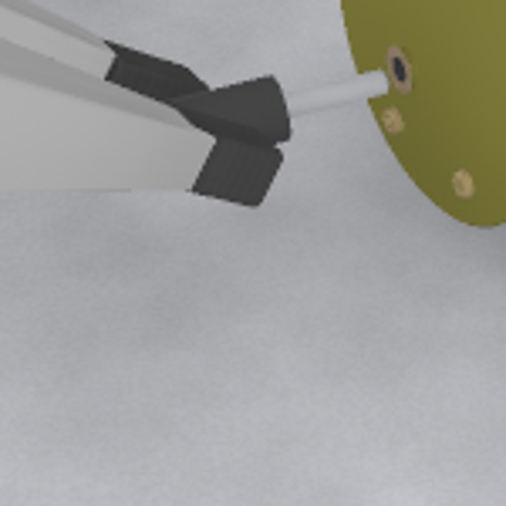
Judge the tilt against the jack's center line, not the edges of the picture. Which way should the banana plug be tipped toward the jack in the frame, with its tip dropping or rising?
rising

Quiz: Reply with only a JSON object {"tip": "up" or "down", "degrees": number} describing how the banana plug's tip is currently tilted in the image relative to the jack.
{"tip": "down", "degrees": 2}

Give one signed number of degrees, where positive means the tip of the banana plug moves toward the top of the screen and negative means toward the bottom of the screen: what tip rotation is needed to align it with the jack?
2

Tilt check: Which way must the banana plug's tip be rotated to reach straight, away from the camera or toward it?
The tip must be rotated 8° away from the camera.

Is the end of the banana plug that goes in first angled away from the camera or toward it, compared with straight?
toward

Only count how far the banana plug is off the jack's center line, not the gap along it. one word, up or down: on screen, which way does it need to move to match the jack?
up

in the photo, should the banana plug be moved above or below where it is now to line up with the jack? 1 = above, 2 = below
1

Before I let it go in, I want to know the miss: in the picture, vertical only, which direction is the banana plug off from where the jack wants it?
Down
